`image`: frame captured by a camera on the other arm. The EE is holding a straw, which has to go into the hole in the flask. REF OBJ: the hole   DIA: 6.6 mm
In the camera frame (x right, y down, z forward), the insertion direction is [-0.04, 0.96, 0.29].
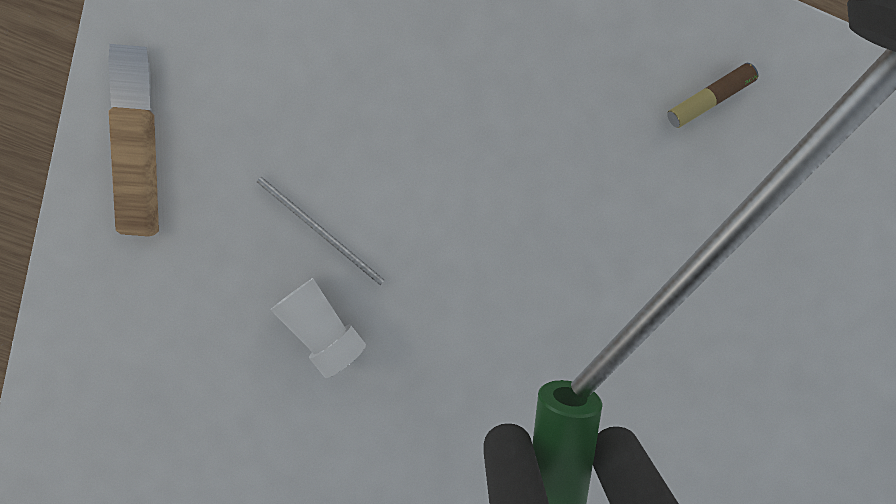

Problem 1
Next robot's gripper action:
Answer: Swing the straw's tail end 27 degrees to the left and 9 degrees away from the viewer, pivoting on its tip. Shift the straw 1.7 mm to the left and 1.4 mm toward the viewer. Then push it straight in.
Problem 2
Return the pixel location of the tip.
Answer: (579, 389)
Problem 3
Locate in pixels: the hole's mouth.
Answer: (570, 396)
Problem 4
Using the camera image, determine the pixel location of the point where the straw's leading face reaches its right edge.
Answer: (588, 395)
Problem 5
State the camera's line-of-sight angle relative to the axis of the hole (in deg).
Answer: 58 degrees
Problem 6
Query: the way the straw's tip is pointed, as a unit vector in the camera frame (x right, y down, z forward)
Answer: [-0.43, 0.74, 0.51]
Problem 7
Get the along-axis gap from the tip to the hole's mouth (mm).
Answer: 1.1 mm
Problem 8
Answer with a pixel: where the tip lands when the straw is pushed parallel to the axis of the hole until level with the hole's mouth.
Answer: (579, 394)
